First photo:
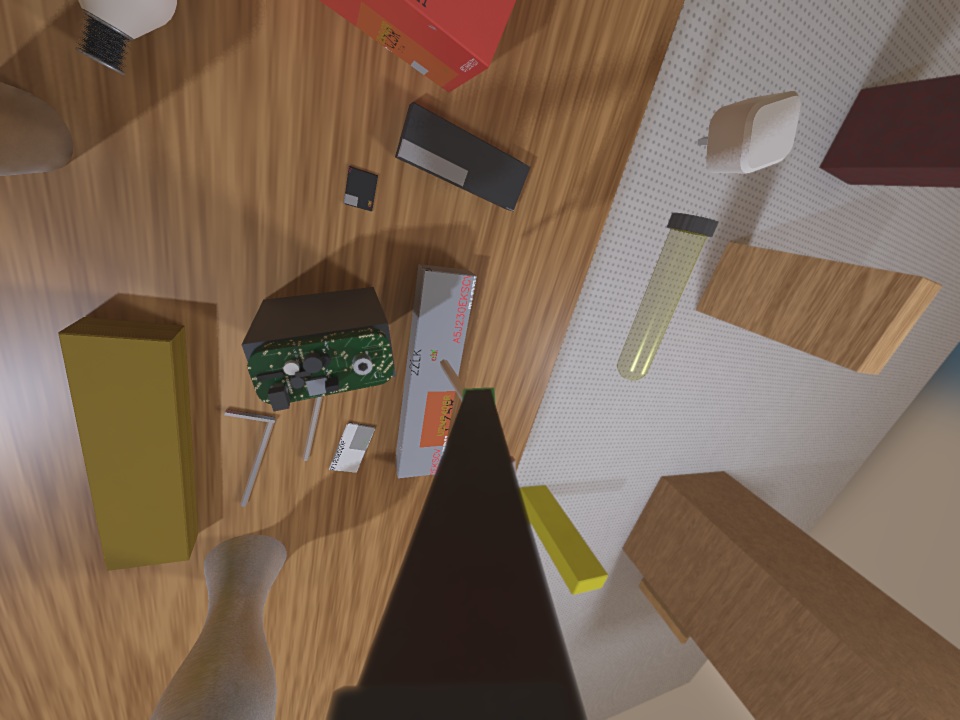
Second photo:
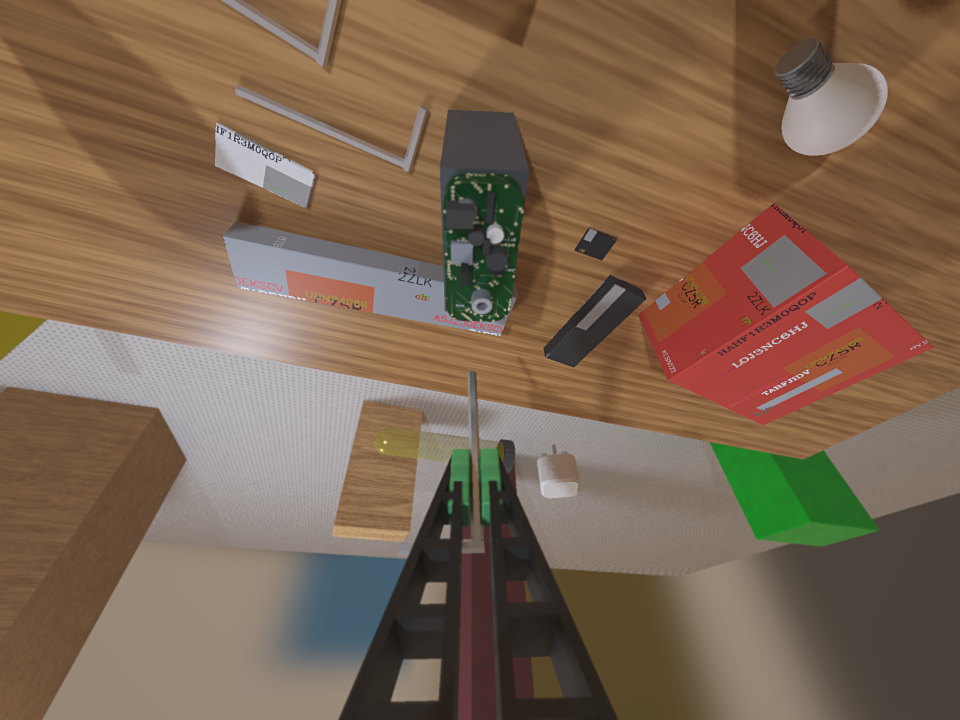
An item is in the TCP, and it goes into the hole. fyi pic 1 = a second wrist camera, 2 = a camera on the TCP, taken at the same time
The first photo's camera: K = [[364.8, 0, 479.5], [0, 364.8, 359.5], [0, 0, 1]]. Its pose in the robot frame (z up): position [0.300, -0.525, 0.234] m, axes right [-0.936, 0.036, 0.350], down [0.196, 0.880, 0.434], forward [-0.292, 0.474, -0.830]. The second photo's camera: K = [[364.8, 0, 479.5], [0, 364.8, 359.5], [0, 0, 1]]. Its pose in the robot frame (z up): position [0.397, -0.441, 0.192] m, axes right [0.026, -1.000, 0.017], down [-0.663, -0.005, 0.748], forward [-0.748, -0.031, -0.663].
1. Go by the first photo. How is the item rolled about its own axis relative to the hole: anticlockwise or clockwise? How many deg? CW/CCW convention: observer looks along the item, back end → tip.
anticlockwise, 2°
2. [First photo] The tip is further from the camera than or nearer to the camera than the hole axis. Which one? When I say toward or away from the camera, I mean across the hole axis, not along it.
further
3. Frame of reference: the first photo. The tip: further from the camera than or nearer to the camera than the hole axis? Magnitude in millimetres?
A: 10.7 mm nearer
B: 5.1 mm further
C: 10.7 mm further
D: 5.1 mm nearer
C
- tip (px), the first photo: (443, 362)
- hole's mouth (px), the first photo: (362, 366)
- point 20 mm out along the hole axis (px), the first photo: (367, 388)
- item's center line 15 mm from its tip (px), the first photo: (452, 377)
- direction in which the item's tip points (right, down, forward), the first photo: [-0.35, -0.41, 0.84]
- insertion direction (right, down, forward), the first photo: [-0.35, -0.43, 0.83]
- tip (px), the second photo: (471, 373)
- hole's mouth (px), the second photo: (481, 306)
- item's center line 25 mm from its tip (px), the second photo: (473, 418)
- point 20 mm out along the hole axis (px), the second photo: (483, 342)
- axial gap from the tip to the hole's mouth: 4.9 mm
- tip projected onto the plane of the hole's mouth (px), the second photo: (471, 365)
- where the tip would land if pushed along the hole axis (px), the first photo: (440, 358)
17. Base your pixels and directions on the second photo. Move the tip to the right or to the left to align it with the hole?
right
